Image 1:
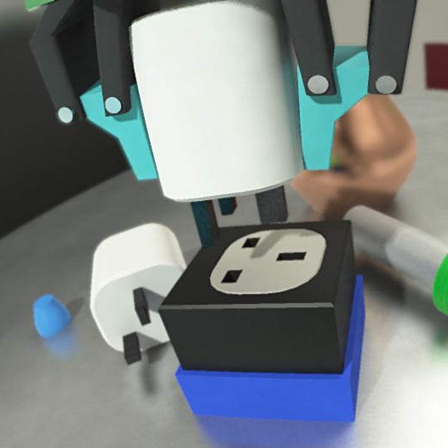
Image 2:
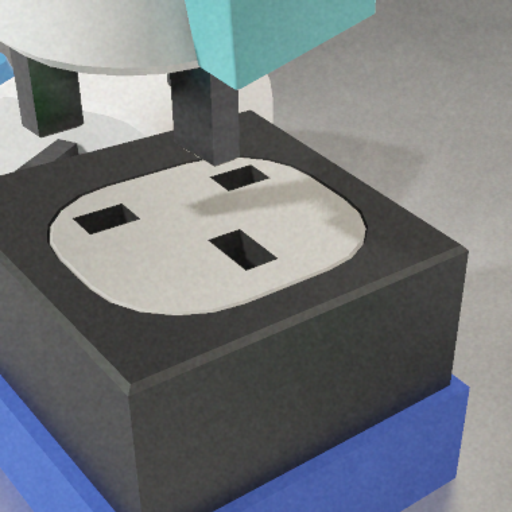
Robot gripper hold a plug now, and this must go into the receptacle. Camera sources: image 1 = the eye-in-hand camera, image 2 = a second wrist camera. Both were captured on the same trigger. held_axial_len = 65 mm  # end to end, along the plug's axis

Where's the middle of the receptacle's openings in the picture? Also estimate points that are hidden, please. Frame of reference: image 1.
[269, 257]
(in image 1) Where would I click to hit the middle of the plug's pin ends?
[250, 223]
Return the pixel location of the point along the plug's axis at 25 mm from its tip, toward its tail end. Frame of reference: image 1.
[235, 144]
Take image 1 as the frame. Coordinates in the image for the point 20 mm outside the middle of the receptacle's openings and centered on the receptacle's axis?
[258, 200]
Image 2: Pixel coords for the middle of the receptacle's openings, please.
[212, 225]
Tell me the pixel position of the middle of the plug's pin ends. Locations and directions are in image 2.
[170, 131]
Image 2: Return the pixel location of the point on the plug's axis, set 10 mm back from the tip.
[165, 58]
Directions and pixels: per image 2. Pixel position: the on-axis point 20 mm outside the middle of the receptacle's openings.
[206, 91]
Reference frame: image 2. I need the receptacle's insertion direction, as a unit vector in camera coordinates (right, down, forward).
[-0.09, 0.80, 0.59]
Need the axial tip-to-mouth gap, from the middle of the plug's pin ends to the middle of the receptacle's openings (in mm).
14.6
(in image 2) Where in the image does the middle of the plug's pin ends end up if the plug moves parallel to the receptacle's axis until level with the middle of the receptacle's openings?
[177, 228]
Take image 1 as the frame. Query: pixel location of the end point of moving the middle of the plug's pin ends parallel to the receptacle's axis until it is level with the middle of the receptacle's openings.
[259, 264]
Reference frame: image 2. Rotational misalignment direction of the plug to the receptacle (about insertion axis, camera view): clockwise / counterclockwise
counterclockwise
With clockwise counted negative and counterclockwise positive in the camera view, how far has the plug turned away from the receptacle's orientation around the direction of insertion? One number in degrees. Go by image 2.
+5°
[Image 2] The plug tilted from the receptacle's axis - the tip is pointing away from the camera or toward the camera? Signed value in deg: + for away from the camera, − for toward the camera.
0
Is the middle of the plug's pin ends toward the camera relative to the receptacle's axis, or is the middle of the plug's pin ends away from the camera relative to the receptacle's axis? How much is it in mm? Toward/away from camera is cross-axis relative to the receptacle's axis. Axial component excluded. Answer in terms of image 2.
0.4 mm toward
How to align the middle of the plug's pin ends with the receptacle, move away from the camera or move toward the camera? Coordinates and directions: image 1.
Away
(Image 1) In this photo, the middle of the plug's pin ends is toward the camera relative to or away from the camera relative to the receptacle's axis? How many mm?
3.3 mm toward
